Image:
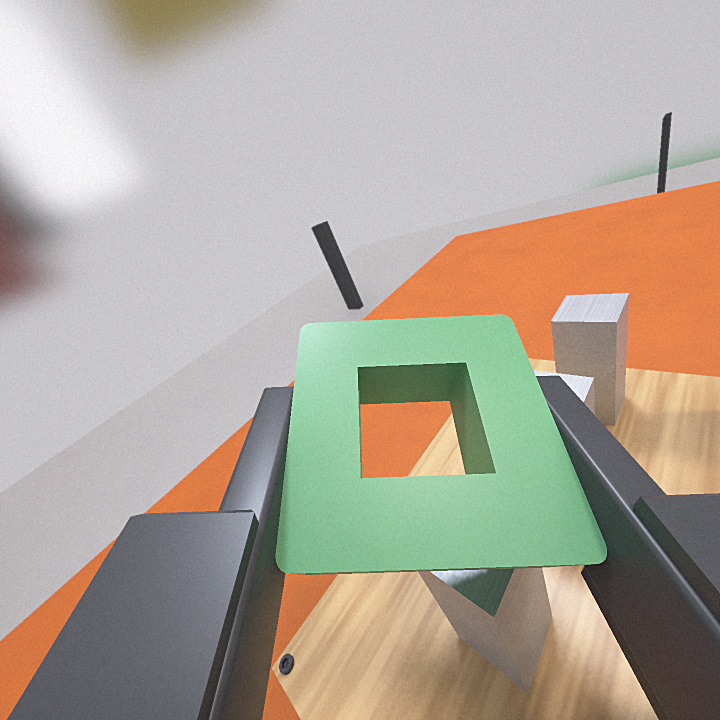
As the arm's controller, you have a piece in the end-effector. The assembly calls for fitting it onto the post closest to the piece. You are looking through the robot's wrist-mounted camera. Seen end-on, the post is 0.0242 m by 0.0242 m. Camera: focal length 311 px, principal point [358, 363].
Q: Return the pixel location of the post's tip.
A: [468, 540]
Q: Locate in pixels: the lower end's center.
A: [410, 446]
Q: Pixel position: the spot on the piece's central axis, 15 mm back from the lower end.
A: [416, 422]
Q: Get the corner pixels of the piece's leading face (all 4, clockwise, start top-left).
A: [312, 364], [487, 357], [555, 567], [297, 575]
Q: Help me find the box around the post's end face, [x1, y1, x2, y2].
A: [407, 486, 533, 617]
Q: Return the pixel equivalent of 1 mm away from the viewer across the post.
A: 4.0
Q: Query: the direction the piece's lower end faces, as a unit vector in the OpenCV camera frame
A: [0.04, 0.57, 0.82]
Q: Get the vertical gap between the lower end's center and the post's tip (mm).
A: 26.8 mm
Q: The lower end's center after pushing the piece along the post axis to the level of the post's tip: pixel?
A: [436, 503]
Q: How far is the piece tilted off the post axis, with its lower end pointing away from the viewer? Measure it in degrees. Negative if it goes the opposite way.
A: 27.4
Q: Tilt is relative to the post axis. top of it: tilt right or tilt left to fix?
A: left
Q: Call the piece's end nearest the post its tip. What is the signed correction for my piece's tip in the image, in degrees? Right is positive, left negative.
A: 14.5°
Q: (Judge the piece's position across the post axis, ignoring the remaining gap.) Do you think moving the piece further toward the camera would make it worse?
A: No
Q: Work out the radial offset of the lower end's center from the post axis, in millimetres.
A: 13.8 mm
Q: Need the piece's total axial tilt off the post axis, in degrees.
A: 30.7°
